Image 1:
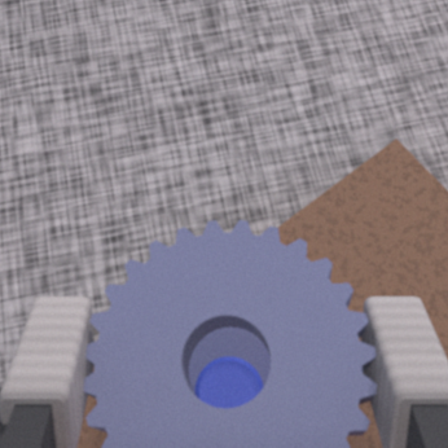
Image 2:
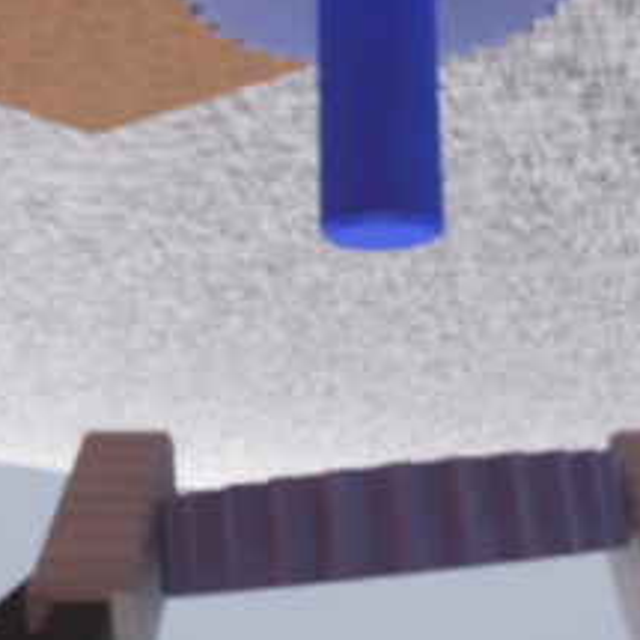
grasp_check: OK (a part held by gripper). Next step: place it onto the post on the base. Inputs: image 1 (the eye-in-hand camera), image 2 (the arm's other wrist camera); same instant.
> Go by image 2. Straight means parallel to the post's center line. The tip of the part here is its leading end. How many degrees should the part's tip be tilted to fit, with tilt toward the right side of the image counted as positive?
5°
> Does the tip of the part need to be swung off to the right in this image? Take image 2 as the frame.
Yes.
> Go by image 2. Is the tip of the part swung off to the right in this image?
No.
